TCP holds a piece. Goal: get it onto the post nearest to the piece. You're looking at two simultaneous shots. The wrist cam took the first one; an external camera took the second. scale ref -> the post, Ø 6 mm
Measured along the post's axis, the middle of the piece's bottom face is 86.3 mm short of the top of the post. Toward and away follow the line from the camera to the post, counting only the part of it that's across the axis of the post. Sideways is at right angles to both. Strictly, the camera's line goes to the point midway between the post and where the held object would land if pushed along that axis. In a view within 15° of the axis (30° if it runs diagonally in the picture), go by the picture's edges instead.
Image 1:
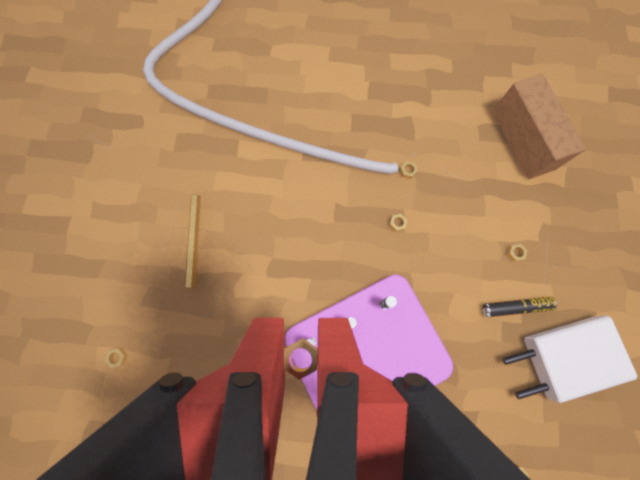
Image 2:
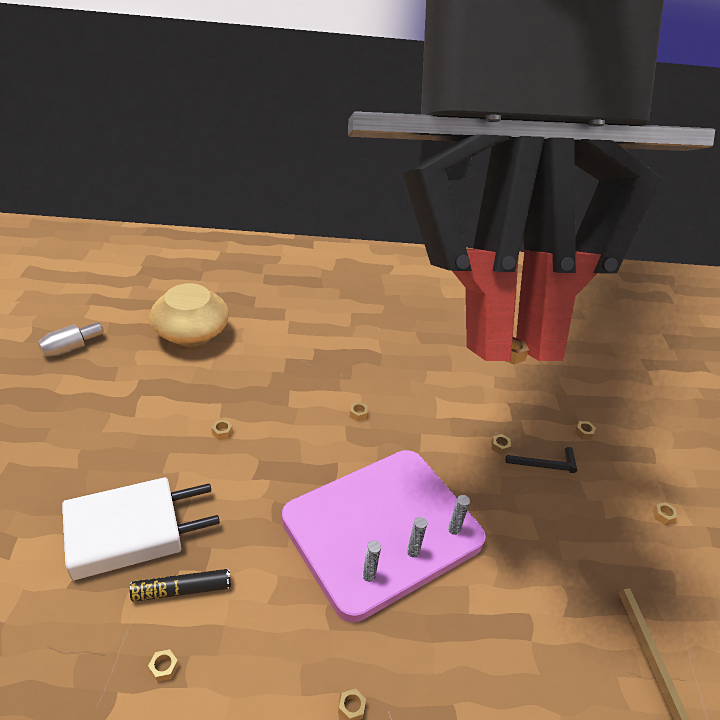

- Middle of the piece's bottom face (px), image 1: x=302, y=356
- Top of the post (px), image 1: x=309, y=344
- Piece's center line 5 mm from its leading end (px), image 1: x=300, y=359
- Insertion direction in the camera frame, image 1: [0.00, 0.24, 0.97]
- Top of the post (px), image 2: x=463, y=499
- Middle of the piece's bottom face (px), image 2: x=510, y=356
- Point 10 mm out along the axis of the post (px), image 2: x=468, y=486
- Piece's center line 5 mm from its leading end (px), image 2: x=514, y=344
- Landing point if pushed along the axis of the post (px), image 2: x=463, y=499
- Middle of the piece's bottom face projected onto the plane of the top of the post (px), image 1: x=309, y=344
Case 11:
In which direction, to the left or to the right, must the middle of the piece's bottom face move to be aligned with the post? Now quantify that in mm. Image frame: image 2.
Right, 0.1 mm
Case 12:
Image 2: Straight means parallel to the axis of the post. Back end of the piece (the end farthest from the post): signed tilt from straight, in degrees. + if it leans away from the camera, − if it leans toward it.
7°
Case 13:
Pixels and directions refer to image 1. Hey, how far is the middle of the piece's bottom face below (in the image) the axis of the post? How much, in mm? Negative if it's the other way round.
0.1
